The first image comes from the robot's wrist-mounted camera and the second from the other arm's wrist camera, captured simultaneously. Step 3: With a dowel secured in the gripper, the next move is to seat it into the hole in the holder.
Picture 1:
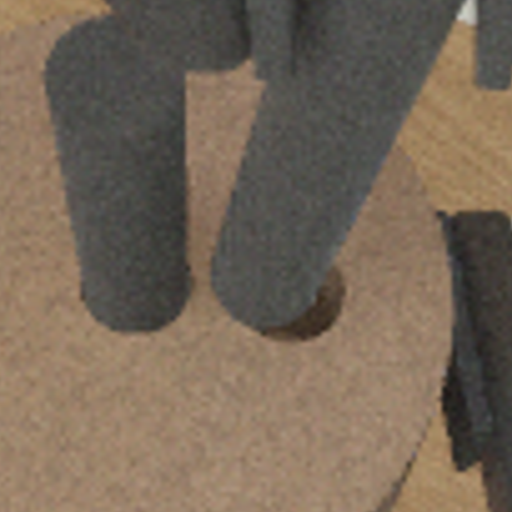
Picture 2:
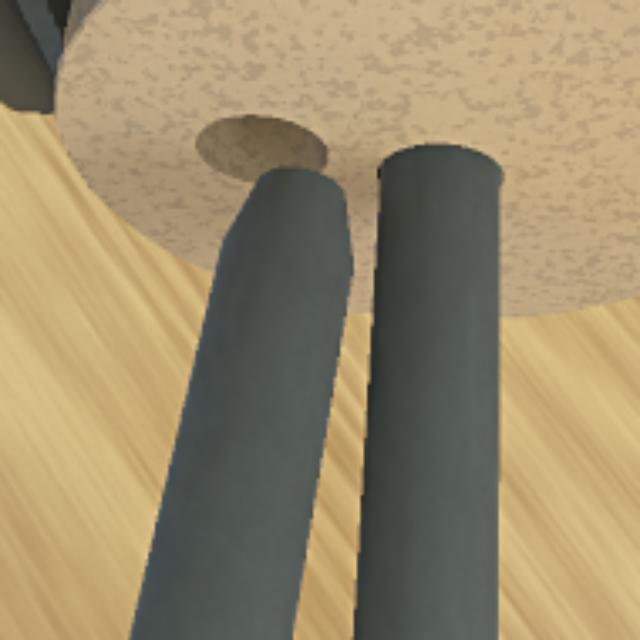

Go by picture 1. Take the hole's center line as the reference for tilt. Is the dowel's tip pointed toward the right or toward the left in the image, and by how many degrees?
Toward the left, 5°
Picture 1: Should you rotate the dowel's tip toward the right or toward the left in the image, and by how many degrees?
Toward the right, 5°
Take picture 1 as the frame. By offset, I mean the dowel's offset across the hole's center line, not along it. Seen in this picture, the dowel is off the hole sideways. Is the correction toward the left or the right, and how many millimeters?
Toward the right, 3.1 mm
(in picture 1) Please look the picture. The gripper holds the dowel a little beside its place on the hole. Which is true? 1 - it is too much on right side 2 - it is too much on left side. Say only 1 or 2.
2
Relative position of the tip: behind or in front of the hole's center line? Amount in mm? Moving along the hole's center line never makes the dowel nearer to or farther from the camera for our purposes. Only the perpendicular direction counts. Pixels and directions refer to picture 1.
in front, 2.1 mm
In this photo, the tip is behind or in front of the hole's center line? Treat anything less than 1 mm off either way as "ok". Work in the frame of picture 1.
in front
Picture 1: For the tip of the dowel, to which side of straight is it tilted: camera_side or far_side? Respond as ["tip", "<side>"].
["tip", "far_side"]
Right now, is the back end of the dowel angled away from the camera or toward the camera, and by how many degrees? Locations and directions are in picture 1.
Toward the camera, 2 degrees
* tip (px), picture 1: (257, 292)
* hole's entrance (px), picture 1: (290, 291)
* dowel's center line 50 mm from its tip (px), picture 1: (338, 91)
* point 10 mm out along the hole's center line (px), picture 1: (295, 255)
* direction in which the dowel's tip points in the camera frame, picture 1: [-0.25, 0.29, 0.92]
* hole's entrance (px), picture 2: (263, 151)
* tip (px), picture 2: (301, 192)
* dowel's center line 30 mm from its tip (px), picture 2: (227, 562)
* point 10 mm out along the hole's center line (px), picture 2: (250, 259)
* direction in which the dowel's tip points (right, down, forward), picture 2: [0.07, -0.85, 0.52]
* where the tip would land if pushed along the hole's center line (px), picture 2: (305, 145)
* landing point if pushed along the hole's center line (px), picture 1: (256, 307)
